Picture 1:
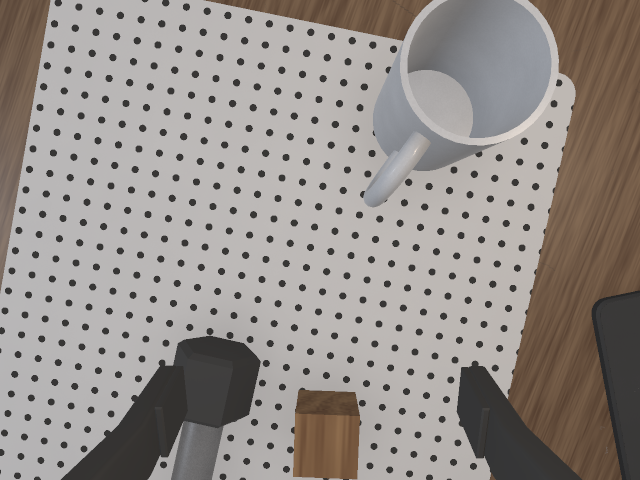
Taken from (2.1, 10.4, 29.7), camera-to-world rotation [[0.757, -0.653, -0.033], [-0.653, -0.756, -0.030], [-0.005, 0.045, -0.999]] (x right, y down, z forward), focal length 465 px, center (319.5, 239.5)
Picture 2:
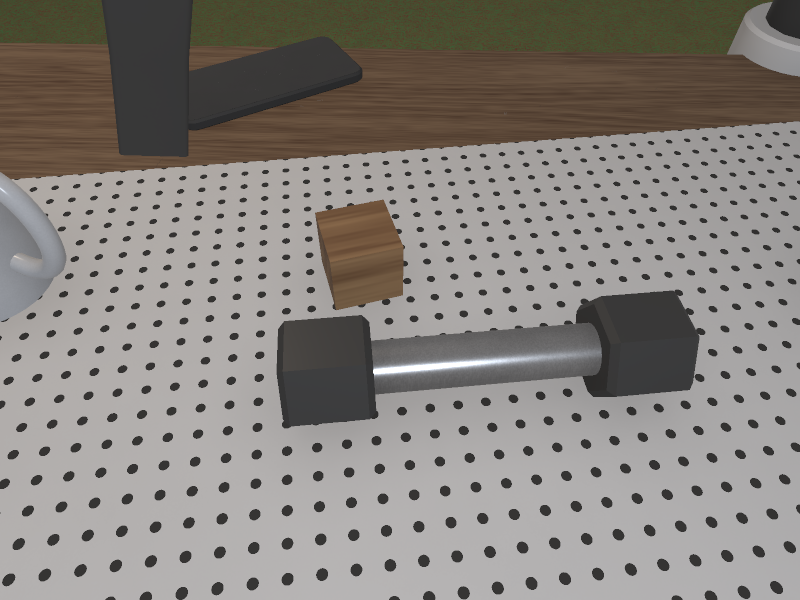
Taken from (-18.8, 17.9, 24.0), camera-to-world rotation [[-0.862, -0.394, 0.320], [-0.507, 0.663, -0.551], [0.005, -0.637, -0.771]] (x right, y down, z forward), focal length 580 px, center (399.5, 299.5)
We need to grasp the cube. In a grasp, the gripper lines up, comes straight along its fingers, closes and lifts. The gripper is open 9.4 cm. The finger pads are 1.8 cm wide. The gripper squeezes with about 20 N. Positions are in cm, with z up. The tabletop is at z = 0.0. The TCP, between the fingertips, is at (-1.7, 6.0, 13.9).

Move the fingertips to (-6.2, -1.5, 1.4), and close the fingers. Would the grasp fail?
No
